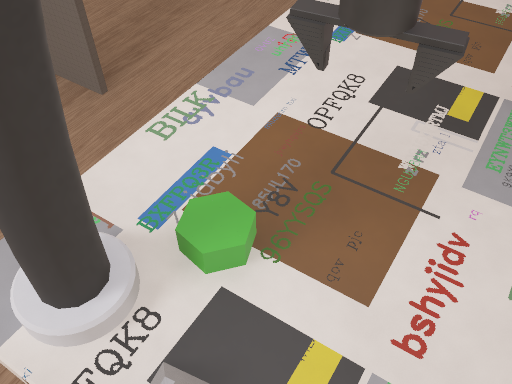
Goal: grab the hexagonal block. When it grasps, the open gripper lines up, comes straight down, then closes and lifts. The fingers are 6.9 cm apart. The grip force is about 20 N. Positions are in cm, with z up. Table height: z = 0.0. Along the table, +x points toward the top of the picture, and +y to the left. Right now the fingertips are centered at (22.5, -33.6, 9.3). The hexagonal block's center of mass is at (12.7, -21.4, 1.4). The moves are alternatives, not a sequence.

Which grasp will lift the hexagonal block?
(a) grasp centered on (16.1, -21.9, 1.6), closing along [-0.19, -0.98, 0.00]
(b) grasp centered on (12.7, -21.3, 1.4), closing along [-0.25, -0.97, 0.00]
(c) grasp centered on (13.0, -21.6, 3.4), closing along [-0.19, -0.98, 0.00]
(b)

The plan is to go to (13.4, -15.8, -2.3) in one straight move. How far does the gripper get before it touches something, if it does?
About 16.0 cm

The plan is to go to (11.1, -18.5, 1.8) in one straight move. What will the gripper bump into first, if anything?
The hexagonal block

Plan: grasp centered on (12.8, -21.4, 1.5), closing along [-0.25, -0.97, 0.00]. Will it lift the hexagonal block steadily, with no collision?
Yes.

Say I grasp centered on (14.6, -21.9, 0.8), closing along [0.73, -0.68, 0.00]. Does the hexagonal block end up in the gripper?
No

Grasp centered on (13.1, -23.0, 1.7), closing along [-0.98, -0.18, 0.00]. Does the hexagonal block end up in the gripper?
Yes
